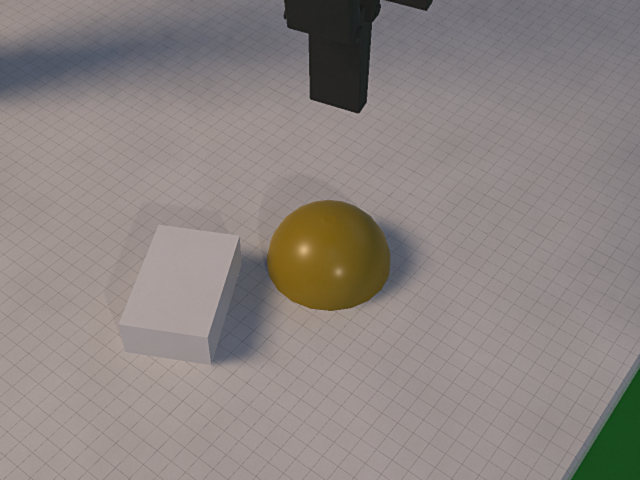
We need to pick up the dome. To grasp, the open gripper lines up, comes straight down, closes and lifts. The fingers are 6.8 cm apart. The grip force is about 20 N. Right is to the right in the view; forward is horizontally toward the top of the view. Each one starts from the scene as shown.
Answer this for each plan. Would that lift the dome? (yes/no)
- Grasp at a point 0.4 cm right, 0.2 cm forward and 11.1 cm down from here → no
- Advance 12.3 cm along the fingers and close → no
